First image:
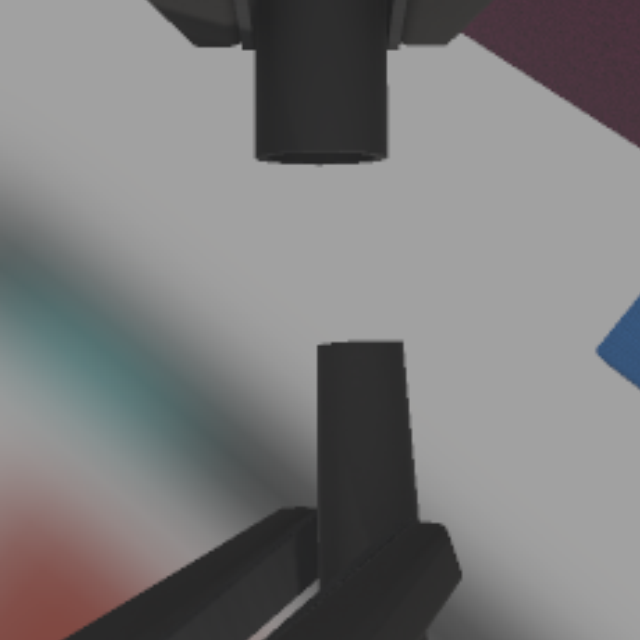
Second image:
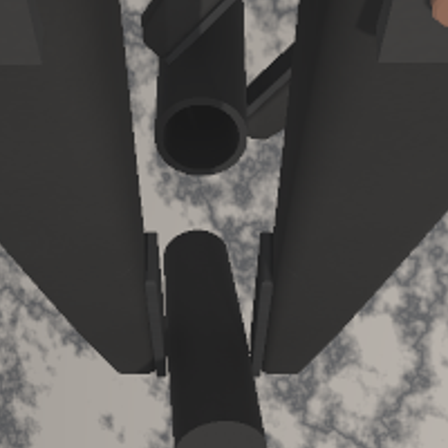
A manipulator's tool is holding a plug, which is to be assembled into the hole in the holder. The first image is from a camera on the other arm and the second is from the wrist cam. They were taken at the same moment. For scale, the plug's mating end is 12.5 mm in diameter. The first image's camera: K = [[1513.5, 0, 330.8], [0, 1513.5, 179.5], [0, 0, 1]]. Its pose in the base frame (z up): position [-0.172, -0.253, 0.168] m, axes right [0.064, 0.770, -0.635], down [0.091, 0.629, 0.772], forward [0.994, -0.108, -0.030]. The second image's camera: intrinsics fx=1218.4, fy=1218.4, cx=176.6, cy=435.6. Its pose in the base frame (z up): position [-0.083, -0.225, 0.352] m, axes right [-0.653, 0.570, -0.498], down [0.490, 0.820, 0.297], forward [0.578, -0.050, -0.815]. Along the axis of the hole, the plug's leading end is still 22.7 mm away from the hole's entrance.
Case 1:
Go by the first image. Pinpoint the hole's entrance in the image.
(321, 158)

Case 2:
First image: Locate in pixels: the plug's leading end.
(360, 344)

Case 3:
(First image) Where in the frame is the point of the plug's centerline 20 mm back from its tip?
(367, 507)

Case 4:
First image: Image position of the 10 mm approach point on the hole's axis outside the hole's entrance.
(321, 239)

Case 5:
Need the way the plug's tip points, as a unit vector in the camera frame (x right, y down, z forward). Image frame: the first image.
[-0.04, -0.98, 0.18]

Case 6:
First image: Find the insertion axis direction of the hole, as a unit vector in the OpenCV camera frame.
[0.00, -1.00, 0.09]

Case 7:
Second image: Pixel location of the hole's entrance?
(201, 137)

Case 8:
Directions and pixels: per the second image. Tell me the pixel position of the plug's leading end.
(195, 255)

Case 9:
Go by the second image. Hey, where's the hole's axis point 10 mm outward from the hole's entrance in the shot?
(200, 172)

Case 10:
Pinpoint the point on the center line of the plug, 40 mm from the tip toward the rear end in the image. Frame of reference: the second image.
(217, 429)

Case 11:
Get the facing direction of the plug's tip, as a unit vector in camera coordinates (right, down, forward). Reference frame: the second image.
[-0.07, -0.73, 0.68]

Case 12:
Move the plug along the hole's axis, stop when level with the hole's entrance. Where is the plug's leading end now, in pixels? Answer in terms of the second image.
(196, 172)

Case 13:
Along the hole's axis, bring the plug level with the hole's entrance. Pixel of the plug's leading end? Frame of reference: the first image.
(358, 162)

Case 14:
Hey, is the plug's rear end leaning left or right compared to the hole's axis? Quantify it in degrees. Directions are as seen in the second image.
Right, 5.1 degrees

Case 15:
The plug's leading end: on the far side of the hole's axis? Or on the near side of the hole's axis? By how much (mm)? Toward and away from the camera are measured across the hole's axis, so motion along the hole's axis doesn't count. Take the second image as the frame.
Far side, 7.4 mm

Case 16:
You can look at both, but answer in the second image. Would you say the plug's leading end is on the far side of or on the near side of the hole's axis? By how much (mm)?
Far side, 7.4 mm

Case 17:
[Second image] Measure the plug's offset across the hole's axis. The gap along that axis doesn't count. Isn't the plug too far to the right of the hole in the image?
No
